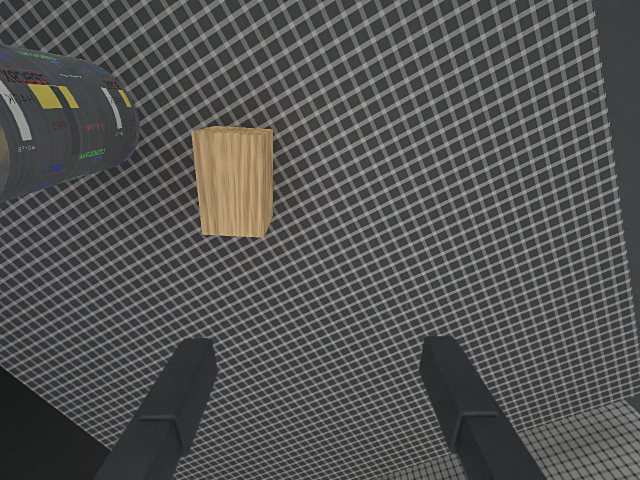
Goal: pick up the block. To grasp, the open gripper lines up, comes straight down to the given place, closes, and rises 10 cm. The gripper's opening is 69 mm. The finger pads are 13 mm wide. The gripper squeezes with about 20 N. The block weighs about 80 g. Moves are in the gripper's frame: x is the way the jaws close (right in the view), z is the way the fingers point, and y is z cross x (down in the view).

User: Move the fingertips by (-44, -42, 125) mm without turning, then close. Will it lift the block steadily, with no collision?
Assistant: Yes

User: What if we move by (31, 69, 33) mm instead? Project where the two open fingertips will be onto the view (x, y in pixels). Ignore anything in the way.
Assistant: (313, 407) and (443, 405)

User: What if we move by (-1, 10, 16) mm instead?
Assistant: (229, 345) and (402, 344)
